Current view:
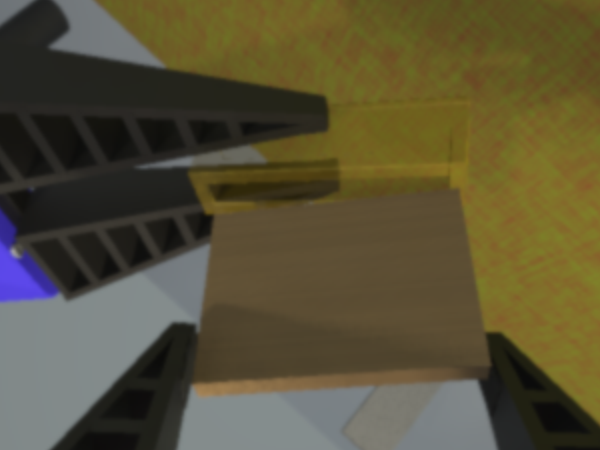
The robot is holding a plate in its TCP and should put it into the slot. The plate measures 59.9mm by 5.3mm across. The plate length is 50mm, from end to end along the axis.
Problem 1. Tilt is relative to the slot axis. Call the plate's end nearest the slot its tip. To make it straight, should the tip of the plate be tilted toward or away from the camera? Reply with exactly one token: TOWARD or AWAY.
TOWARD
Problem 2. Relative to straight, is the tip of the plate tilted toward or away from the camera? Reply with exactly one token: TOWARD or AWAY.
AWAY
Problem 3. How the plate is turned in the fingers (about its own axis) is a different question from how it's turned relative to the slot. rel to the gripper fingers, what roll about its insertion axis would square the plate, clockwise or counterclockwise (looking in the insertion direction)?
clockwise
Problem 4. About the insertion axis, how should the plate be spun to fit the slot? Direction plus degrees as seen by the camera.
CCW 2°
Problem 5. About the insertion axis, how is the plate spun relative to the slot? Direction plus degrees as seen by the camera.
CW 2°
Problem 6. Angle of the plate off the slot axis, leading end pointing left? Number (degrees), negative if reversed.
+8
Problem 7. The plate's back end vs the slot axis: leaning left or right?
right
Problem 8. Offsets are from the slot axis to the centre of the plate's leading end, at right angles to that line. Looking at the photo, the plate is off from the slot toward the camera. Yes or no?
Yes
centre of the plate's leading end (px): (334, 209)
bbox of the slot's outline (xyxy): [207, 177, 448, 204]
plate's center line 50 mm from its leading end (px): (337, 381)
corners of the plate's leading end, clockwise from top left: (214, 213), (459, 187), (458, 204), (219, 228)
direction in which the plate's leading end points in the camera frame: [0.03, -0.82, 0.57]
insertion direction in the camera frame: [0.17, -0.85, 0.50]
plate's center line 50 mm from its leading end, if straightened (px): (301, 386)
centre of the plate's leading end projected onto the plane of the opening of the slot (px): (338, 190)
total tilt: 9°
